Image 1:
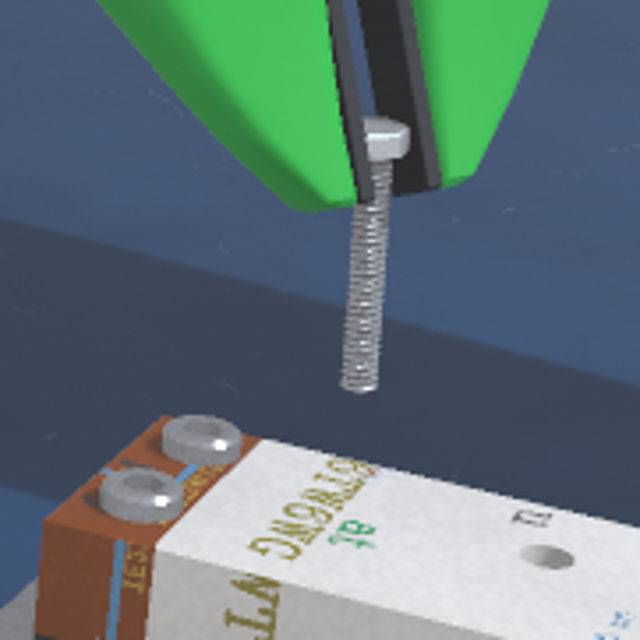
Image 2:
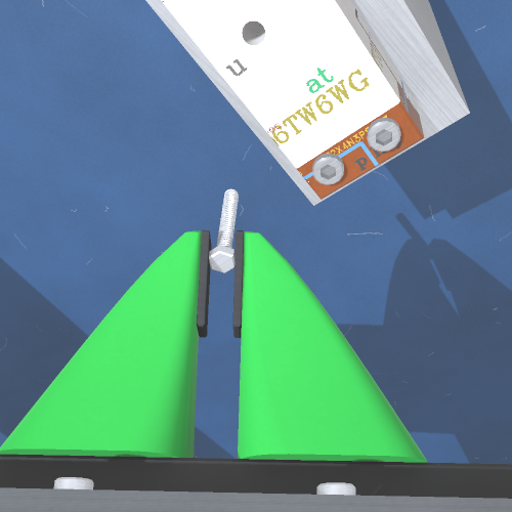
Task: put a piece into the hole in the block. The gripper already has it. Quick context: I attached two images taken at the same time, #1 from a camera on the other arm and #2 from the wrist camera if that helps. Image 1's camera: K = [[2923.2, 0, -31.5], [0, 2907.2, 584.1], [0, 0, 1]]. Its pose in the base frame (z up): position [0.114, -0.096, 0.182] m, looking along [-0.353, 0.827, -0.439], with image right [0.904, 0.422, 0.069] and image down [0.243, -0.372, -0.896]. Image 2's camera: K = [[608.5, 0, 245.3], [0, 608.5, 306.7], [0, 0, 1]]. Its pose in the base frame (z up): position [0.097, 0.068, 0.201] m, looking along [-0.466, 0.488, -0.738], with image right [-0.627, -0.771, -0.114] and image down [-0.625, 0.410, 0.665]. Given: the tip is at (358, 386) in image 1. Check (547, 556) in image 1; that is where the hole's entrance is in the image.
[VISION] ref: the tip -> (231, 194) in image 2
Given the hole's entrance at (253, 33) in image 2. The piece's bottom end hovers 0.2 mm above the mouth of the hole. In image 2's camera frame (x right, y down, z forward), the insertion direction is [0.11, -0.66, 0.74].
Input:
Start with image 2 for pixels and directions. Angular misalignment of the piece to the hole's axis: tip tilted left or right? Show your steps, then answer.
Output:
Tip at (231, 194)
20 mm back along its center line: (223, 255)
If it were straight, that would be at (217, 252)
The difference has a component of 6.3 px right
At about 5.45 px/mm, that's 6.3 / 5.45 = 1.2 mm
Its tail end leans asin(1.2 / 20) = 3° that way, so its tip points left
So: Left
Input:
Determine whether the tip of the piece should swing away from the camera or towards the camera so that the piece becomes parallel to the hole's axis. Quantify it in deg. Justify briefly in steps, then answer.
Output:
If it were straight, the piece would be seen about 32° from end-on
It's seen about 34° from end-on
Its tail end leans 34 - 32 = 2° away from the camera, so its tip points towards the camera
So: 2 degrees away
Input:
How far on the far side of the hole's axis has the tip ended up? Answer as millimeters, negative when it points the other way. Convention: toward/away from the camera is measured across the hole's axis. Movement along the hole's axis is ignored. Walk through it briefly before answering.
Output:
Image 2: tip at (231, 194), hole at (253, 33)
Image 1: tip at (358, 386), hole at (547, 556)
Let g be the gap along the axis, d the offset away from image 2's camera, and s the offset to the right in image 2
s ≈ 3.9 mm
In image 2 it looks 30.4 mm out along the axis: 0.32 g + 0.95 d - 0.05 s = 30.4
In image 1 it looks 11.4 mm out along the axis: 0.91 g + 0.37 d - 0.18 s = 11.4
Solving: g = 0.2 mm, d = 32.1 mm
So: +32.1
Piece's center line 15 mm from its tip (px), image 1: (371, 213)
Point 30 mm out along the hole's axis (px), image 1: (615, 165)
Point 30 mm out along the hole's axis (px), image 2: (230, 106)
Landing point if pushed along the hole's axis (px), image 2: (231, 194)
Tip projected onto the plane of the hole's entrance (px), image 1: (358, 388)
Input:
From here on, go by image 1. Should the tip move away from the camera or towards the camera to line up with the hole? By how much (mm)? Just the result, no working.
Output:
28.1 mm towards
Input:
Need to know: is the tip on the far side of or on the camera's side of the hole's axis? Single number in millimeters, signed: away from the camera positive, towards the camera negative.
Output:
+28.1
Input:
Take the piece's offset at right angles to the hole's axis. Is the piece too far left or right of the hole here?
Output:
left
